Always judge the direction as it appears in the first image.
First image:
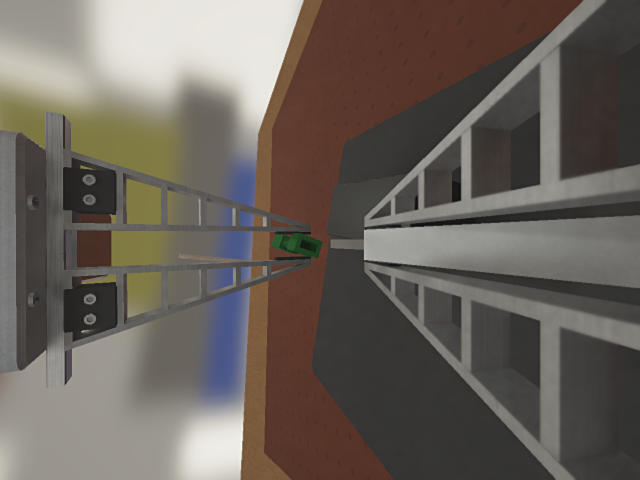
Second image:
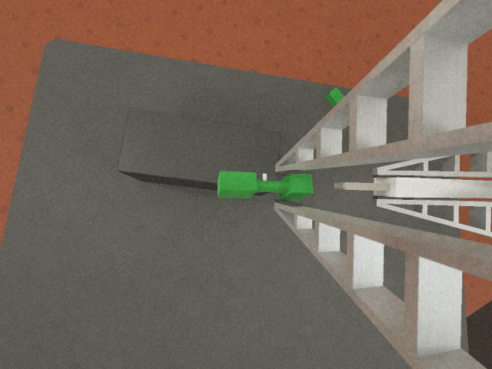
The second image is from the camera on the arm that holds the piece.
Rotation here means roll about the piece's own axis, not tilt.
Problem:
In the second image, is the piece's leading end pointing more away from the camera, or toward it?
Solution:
away

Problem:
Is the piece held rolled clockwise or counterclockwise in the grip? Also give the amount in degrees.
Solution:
clockwise, 19°
